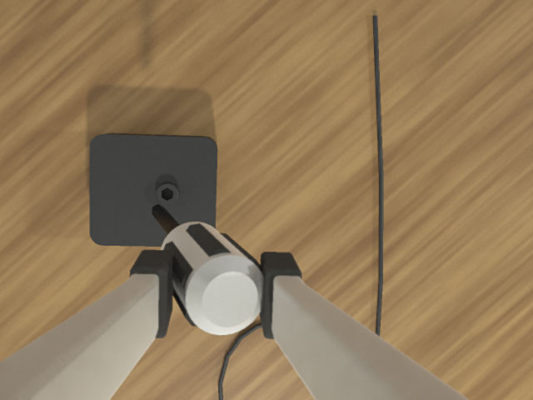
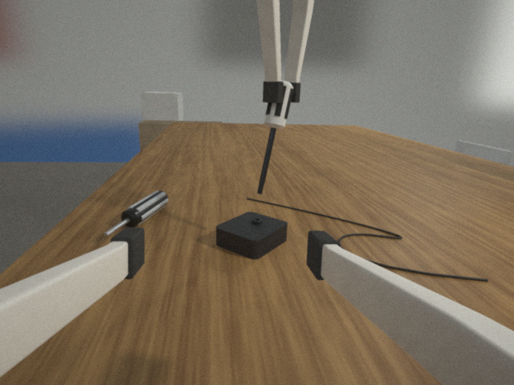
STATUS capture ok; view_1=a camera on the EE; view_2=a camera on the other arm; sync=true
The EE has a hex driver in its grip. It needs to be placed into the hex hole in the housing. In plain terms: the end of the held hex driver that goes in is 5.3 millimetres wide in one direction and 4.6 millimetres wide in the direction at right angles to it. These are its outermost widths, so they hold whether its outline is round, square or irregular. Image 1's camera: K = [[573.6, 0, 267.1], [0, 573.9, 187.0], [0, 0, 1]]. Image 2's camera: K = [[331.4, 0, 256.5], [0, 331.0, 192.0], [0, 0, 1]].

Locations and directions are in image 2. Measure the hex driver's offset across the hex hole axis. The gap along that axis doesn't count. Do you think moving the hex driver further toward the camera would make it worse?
Yes
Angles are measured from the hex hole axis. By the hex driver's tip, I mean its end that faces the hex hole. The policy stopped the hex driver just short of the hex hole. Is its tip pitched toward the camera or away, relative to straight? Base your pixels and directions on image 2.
Its tip is pitched toward the camera.
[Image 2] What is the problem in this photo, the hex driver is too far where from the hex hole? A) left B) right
B
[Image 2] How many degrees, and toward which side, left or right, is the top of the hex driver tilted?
10 degrees, right
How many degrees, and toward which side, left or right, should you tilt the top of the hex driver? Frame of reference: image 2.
10 degrees, left
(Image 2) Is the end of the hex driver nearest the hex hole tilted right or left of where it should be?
left
